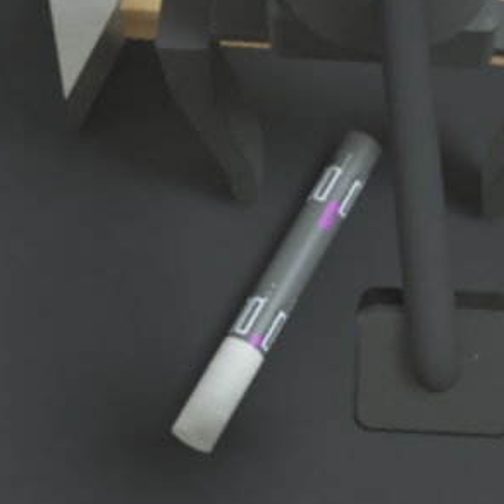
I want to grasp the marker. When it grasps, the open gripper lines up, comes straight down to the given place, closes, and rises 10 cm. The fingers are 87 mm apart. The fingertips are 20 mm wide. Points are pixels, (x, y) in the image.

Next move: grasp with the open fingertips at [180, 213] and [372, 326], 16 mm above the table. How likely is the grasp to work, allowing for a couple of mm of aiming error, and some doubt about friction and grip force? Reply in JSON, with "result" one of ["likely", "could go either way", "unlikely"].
{"result": "unlikely"}
